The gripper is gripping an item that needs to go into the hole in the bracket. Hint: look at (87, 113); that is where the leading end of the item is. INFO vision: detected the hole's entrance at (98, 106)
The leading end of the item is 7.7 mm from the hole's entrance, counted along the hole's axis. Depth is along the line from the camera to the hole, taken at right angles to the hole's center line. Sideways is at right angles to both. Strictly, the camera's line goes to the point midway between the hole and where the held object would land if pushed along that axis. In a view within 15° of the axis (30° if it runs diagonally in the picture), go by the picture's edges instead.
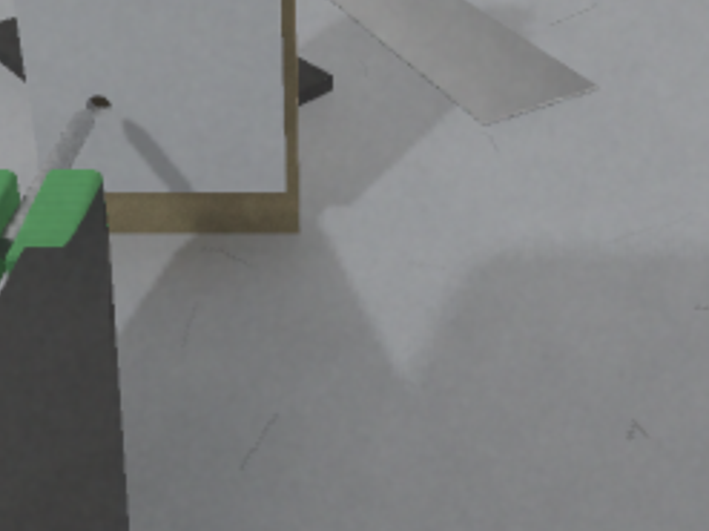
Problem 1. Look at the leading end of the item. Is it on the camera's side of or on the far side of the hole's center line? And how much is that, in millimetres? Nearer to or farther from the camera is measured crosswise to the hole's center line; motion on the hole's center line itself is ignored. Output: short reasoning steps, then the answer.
Tip at (87, 113), hole at (98, 106)
Gap along the axis ≈ 7.7 mm
Pushed straight in, it lands at (97, 91)
Its miss has a component of 13.5 px towards the camera
Scale that way ≈ 4.56 px/mm
Offset = 13.5 / 4.56 = 3.0 mm
Answer: 3.0 mm to the camera's side
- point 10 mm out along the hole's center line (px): (85, 136)
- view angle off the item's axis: 37°
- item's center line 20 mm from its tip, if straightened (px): (55, 181)
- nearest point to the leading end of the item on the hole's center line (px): (88, 129)
